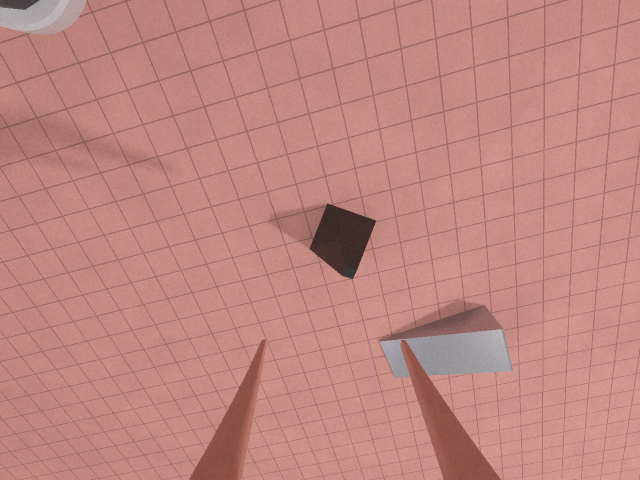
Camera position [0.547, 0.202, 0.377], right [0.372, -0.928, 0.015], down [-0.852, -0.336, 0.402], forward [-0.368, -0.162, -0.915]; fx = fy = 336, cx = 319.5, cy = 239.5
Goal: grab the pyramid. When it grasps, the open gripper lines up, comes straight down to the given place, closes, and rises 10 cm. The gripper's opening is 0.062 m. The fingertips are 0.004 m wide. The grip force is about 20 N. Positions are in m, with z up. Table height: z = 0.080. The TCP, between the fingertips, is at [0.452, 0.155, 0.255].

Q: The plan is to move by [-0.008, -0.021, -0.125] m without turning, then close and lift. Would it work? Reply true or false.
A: true

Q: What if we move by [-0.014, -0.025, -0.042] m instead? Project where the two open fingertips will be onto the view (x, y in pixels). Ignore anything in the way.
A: [308, 323] and [411, 323]

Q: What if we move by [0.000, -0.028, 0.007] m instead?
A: [322, 370] and [458, 370]

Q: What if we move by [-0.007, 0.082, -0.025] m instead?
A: [111, 270] and [237, 271]

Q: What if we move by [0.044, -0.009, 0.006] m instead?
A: [321, 276] and [475, 277]

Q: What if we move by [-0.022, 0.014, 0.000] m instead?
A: [223, 367] and [353, 368]

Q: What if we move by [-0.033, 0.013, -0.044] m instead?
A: [237, 327] and [339, 327]

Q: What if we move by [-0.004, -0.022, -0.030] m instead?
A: [308, 321] and [418, 322]
